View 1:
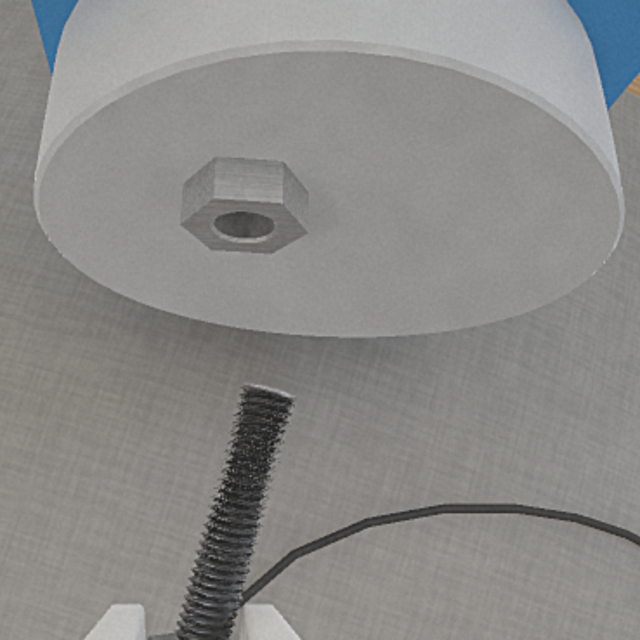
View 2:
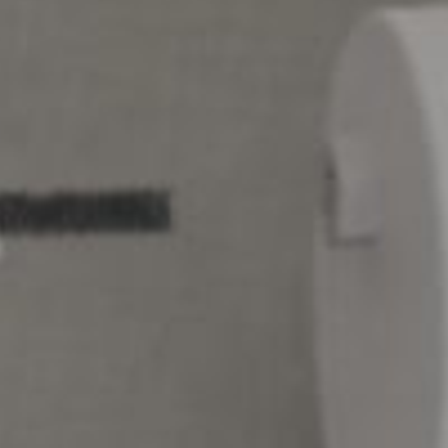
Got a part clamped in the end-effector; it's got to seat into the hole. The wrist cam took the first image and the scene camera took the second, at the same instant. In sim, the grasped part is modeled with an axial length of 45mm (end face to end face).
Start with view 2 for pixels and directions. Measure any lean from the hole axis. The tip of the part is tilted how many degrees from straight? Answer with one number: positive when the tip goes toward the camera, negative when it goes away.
+16.3°
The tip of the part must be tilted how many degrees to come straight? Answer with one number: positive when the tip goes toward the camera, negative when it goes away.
-16.3°
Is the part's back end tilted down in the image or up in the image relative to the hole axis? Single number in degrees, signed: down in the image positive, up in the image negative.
-1.6
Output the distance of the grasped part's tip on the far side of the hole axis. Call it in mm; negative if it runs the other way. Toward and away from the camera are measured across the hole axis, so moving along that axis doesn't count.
-4.9
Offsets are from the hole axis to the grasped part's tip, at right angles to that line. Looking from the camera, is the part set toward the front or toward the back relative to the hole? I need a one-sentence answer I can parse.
It is set toward the front.
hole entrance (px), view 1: (244, 228)
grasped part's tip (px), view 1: (270, 389)
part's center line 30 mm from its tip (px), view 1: (211, 602)
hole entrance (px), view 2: (328, 193)
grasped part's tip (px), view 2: (176, 209)
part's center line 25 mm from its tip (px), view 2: (23, 213)
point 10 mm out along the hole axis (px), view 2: (268, 196)
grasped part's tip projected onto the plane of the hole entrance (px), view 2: (335, 201)
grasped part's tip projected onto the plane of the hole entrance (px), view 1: (275, 221)
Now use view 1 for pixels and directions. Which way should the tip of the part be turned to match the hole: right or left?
Left
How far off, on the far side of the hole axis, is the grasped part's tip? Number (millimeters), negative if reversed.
-2.5
